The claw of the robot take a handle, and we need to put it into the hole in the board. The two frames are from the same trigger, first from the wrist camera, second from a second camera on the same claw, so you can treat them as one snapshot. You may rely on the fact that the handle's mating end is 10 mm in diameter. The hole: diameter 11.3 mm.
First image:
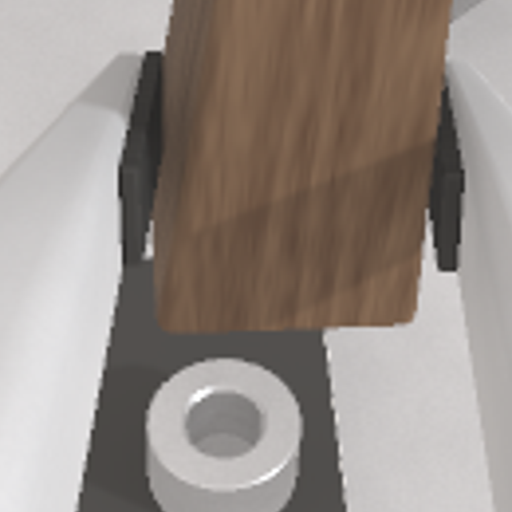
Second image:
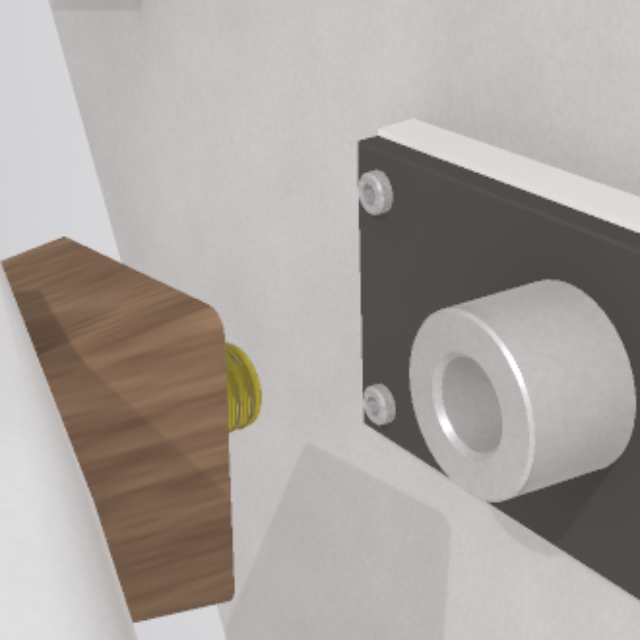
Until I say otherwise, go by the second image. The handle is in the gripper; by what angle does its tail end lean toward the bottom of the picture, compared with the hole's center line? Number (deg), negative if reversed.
0.9
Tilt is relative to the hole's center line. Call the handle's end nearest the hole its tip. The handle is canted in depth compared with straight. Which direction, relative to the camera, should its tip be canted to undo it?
Toward the camera
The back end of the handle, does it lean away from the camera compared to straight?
No
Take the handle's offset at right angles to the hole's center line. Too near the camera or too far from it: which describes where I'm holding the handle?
Too far from it.
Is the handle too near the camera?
No
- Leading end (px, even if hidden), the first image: (270, 272)
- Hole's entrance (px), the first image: (224, 421)
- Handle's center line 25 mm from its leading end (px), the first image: (286, 164)
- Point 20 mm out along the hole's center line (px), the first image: (227, 341)
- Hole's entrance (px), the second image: (466, 406)
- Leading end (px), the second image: (237, 384)
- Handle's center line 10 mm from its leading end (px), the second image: (161, 407)
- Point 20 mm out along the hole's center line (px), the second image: (311, 454)
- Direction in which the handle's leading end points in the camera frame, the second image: [0.90, -0.28, 0.35]
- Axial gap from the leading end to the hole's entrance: 23.9 mm
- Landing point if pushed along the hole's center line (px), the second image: (420, 330)
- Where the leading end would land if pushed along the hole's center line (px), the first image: (263, 370)
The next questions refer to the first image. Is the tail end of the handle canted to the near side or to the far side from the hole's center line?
Near side
